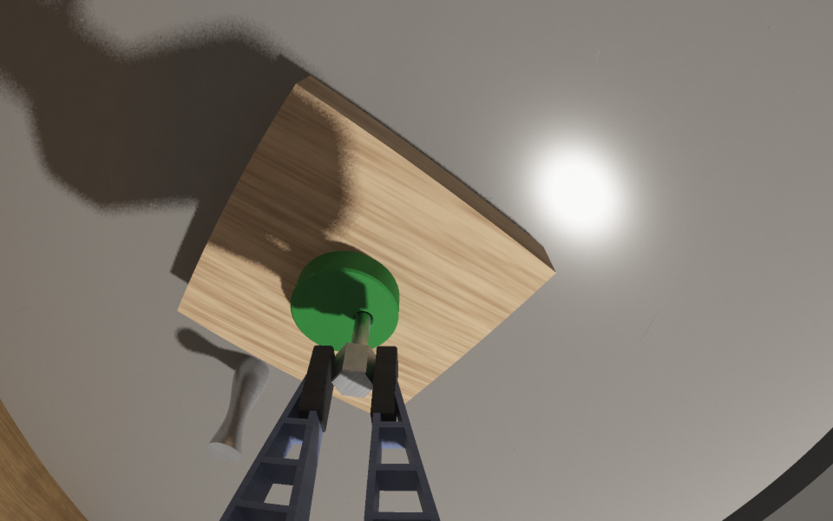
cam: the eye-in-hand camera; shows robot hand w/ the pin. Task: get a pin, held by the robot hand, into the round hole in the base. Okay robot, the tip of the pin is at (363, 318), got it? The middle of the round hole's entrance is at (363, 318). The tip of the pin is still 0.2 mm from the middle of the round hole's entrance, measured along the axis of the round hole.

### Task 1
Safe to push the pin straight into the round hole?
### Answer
Yes. It's lined up and straight, so push it straight in.

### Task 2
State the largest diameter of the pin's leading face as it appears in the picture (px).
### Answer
16 px

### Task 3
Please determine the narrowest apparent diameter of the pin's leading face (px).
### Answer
12 px

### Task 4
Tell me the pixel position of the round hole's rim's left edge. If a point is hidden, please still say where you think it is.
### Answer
(354, 317)

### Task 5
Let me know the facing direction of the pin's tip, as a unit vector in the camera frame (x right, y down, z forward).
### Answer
[0.00, -0.54, 0.84]

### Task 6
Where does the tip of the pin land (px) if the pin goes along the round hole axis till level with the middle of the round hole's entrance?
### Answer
(363, 318)

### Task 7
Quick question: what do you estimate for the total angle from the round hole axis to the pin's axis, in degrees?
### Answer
0 degrees
